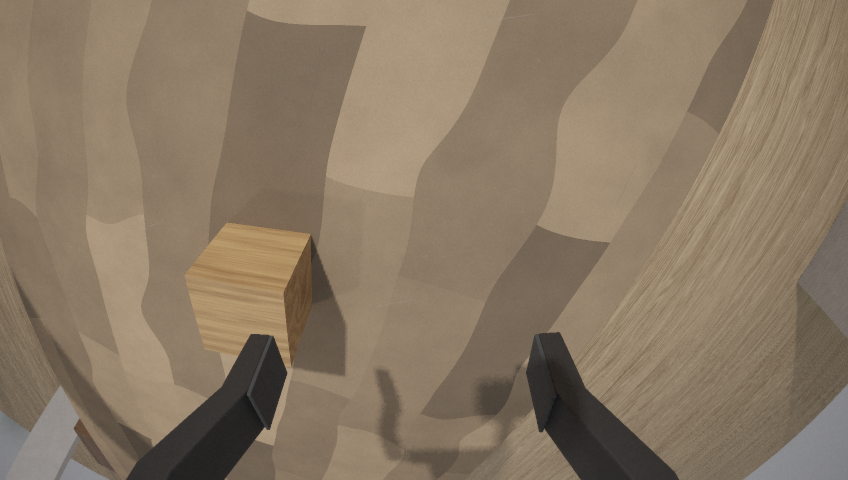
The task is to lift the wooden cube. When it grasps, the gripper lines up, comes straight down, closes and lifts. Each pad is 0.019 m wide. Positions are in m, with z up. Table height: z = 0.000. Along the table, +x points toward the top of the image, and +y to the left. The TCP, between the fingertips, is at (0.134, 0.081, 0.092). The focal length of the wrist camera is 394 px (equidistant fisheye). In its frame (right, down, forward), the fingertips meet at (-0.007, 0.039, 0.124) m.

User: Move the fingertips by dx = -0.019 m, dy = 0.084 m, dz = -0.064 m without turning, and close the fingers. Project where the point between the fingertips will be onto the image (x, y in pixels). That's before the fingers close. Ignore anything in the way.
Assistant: (248, 281)

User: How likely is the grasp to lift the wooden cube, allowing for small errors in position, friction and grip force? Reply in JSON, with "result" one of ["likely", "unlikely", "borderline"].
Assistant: {"result": "likely"}

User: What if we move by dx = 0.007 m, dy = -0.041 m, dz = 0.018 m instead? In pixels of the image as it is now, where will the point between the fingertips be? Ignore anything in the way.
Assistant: (540, 384)
